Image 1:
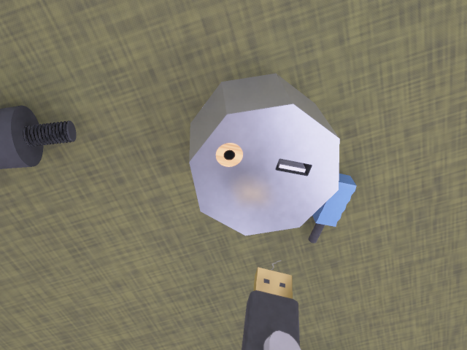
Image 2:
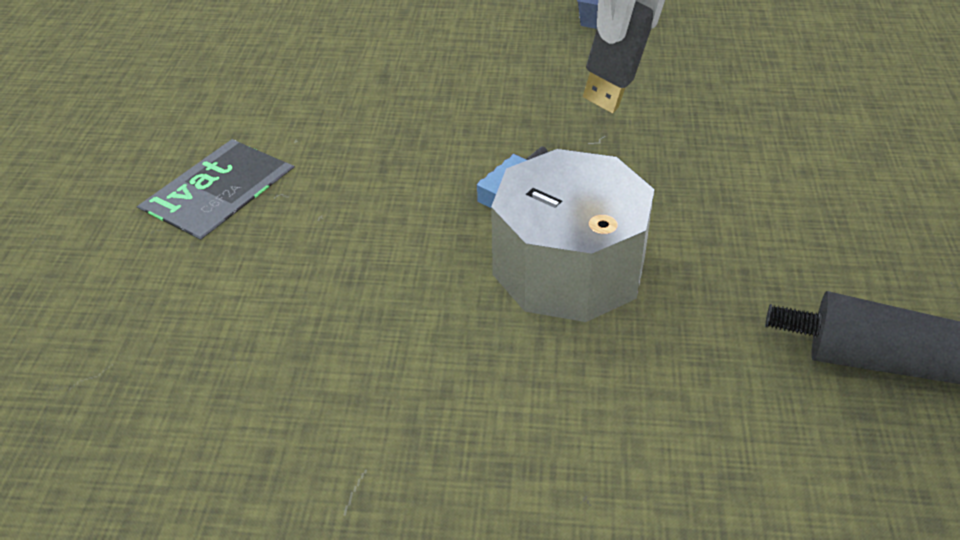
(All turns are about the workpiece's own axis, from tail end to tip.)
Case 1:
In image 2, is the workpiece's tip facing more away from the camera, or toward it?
Away
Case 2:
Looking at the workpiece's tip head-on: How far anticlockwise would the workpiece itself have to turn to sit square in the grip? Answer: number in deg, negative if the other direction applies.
+19
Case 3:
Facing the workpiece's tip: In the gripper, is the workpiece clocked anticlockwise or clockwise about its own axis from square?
Clockwise
